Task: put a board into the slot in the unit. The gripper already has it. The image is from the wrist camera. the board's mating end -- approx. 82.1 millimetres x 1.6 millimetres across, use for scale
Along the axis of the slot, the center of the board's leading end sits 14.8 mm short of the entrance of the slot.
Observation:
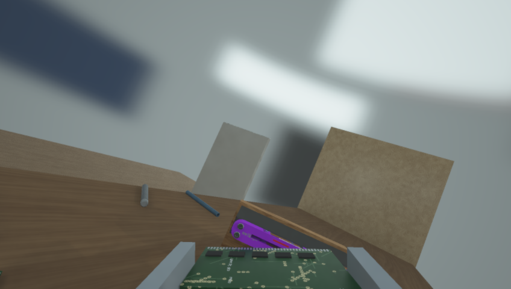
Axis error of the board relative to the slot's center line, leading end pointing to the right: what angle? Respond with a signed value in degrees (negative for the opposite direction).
0
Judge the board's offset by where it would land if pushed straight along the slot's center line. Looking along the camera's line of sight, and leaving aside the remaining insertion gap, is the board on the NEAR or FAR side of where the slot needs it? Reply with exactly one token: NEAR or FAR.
NEAR
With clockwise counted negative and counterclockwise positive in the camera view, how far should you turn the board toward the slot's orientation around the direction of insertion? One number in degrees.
-23°
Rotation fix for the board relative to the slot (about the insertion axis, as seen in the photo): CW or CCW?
CW
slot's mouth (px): [303, 260]
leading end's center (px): [267, 249]
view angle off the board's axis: 19°
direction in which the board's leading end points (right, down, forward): [0.03, 0.09, 1.00]
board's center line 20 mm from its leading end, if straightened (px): [268, 260]
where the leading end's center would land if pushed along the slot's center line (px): [267, 242]
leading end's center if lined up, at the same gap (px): [307, 268]
